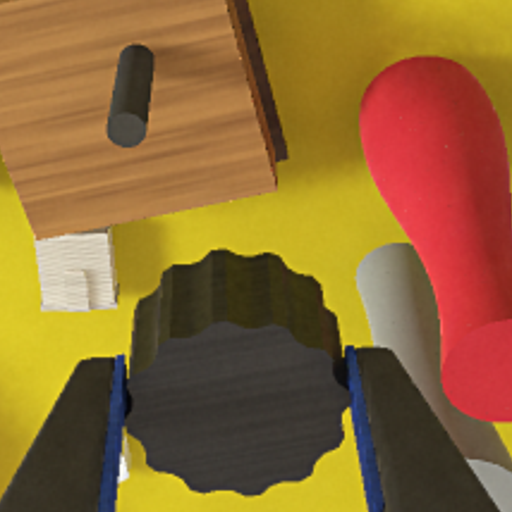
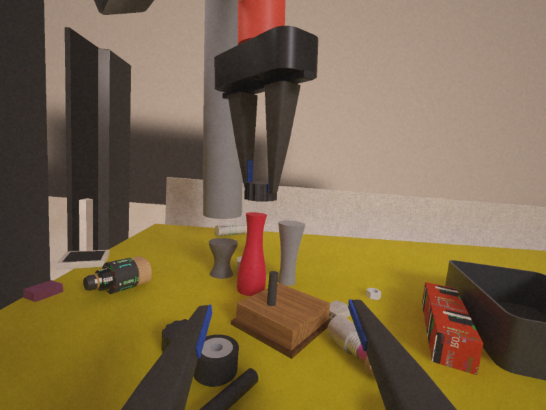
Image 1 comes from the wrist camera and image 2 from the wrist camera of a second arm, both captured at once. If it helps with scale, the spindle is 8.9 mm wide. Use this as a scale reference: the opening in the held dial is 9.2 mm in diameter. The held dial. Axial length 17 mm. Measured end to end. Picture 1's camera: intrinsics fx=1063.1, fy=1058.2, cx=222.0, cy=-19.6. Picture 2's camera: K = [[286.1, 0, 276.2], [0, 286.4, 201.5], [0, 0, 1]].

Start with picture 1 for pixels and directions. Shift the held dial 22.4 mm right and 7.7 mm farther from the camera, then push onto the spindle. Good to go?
Not yet. That move goes the wrong way. Tilt the held dial's rear end 2.4° farther from the camera, pivoting on its leading end. Move the held dial 22.4 mm left and 7.7 mm farther from the camera. Then guide it straight on.
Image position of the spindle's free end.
(126, 130)
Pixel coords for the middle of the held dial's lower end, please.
(234, 334)
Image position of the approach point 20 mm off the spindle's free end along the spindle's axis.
(118, 183)
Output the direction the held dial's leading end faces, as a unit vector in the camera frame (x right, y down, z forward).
[-0.02, -0.37, 0.93]
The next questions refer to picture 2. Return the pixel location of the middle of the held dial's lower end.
(260, 199)
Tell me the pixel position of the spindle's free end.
(273, 272)
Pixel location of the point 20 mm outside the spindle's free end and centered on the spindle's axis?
(275, 253)
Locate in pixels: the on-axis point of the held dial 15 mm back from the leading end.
(261, 184)
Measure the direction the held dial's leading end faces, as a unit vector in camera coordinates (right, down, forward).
[-0.04, 0.99, 0.15]
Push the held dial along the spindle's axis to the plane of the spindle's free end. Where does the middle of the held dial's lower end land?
(255, 266)
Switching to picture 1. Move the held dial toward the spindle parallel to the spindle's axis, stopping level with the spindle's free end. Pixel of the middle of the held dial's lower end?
(230, 106)
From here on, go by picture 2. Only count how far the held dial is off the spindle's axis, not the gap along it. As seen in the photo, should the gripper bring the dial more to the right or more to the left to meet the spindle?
It should bring it more to the right.
